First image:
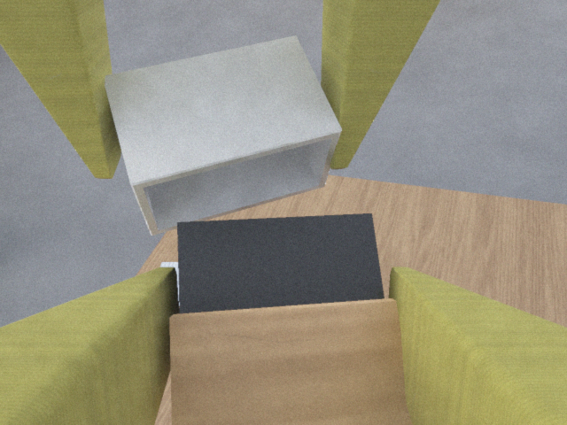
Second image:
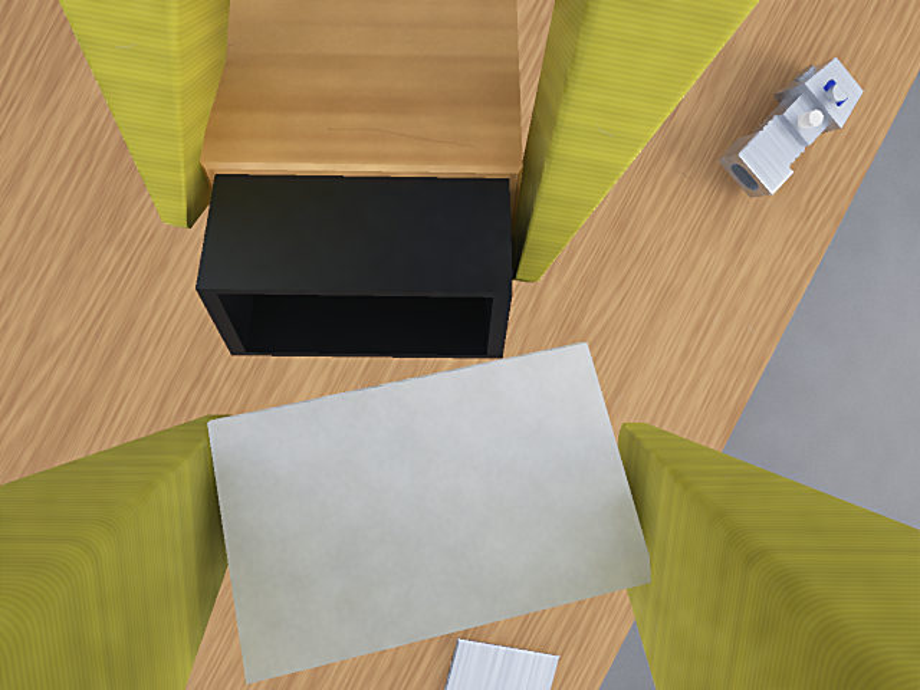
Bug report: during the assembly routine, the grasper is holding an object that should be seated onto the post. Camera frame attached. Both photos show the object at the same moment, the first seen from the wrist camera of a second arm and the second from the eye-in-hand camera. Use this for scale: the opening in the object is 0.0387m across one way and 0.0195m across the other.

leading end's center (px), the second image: (403, 403)
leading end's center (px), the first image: (241, 186)
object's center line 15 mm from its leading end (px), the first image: (221, 130)
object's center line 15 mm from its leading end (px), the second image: (429, 524)
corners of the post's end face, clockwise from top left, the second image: (195, 288), (512, 292), (502, 358), (231, 355)
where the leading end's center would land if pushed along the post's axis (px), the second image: (405, 329)
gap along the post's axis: 10.2 mm
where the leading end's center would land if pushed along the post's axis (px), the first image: (244, 232)
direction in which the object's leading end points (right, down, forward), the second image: [-0.23, -0.93, 0.28]
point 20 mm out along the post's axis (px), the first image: (264, 142)
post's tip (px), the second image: (361, 326)
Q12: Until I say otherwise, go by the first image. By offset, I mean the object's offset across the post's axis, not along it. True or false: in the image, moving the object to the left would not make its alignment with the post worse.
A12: False
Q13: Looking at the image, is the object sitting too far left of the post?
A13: Yes
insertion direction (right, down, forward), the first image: [0.09, 0.95, -0.29]
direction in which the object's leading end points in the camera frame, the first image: [0.34, 0.85, -0.40]
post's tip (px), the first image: (272, 230)
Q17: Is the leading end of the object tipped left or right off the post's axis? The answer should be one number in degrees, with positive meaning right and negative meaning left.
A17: 15
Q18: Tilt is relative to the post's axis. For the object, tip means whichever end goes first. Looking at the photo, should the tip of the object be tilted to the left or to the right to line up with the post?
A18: To the left.
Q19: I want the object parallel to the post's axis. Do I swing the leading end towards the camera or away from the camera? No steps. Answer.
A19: away
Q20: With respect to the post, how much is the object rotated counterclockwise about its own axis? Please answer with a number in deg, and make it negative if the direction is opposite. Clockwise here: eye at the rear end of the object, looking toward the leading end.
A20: -1
